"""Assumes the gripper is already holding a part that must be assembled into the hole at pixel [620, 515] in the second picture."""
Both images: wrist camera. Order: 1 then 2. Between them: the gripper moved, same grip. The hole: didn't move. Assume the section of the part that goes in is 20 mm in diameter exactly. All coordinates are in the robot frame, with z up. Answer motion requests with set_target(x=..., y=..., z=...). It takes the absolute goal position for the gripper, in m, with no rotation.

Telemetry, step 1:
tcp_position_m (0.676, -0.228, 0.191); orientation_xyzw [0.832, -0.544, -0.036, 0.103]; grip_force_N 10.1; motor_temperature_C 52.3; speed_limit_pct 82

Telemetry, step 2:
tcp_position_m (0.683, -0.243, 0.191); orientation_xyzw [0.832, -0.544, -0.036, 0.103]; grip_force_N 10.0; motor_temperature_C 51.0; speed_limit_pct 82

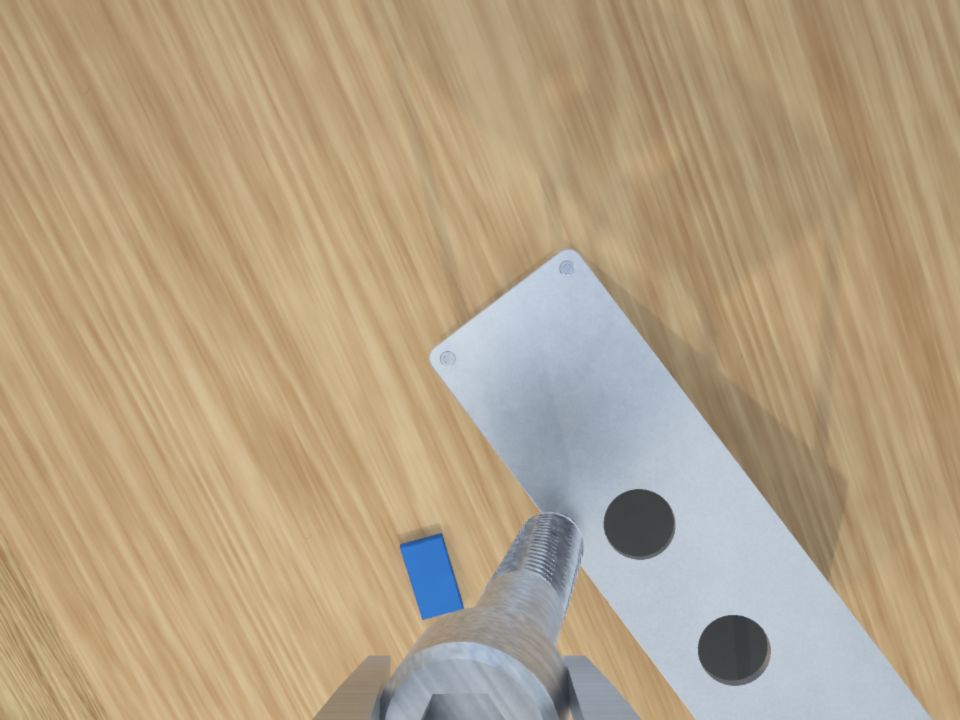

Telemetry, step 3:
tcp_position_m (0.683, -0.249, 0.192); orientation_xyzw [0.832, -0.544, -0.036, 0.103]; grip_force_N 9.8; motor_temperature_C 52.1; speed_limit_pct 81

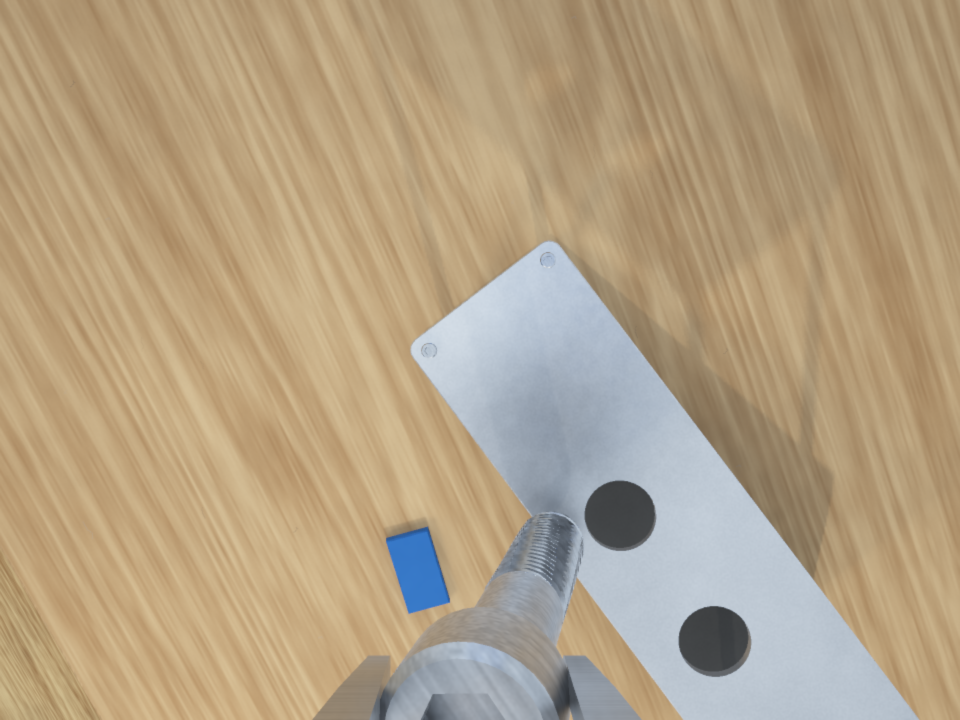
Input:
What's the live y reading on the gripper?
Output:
-0.249 m

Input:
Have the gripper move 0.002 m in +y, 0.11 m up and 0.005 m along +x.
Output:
set_target(x=0.688, y=-0.247, z=0.302)
